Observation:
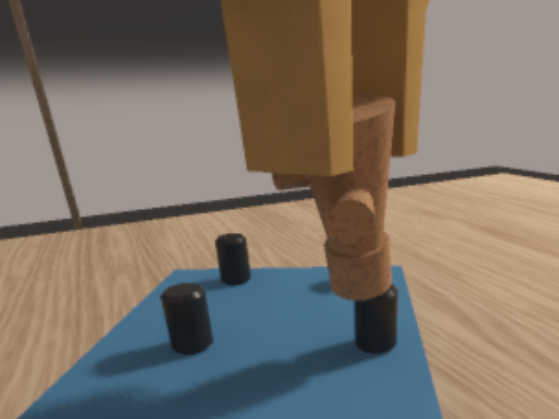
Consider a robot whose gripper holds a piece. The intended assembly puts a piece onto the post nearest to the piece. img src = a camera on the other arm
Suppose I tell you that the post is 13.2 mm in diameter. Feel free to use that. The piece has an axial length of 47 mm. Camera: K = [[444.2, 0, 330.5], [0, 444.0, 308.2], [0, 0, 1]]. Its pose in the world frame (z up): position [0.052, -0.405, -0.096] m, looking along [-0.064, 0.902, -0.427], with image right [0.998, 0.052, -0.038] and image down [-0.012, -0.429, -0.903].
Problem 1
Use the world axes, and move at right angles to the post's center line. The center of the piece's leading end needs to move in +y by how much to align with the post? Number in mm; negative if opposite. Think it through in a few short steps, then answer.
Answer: Move right ≈ 4.3 mm, along [1.00, -0.02, 0.00]
Move away from the camera ≈ 3.5 mm, along [0.02, 1.00, 0.00]
y: 4.3 × -0.02 + 3.5 × 1.0 = 3.4 mm
Answer: 3.4
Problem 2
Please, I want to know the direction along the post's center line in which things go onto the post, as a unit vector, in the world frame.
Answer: [0.00, 0.00, -1.00]
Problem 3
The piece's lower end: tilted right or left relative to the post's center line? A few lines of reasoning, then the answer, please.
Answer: Lower end at (361, 282)
30 mm back along its center line: (349, 182)
If it were straight, that would be at (360, 174)
The difference has a component of 10.2 px left
At about 3.98 px/mm, that's 10.2 / 3.98 = 2.6 mm
Its top leans asin(2.6 / 30) = 5° that way, so its lower end points right
Answer: Right
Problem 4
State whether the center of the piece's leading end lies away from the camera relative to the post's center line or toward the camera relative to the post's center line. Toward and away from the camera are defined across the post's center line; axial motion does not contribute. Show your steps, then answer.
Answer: Lower end at (361, 282), post at (375, 286)
Gap along the axis ≈ 2.6 mm
Pushed straight on, it lands at (361, 291)
Its miss has a component of 4.7 px toward the camera
Scale that way ≈ 1.33 px/mm
Offset = 4.7 / 1.33 = 3.5 mm
Answer: Toward
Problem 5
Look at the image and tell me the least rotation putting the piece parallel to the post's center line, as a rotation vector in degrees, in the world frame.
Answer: [-12, 5, 0]
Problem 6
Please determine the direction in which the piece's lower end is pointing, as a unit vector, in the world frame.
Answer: [0.09, 0.21, -0.97]
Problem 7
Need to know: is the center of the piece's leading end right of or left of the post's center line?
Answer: Left
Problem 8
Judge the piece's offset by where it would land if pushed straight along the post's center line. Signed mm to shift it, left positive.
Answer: -4.3 mm
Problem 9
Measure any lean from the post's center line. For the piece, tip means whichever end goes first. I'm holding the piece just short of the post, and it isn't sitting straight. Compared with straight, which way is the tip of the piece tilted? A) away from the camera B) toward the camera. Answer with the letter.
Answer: A
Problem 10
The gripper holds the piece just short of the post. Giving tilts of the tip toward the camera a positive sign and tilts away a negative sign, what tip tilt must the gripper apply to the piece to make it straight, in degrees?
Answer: +12°
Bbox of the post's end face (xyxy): [358, 279, 393, 293]
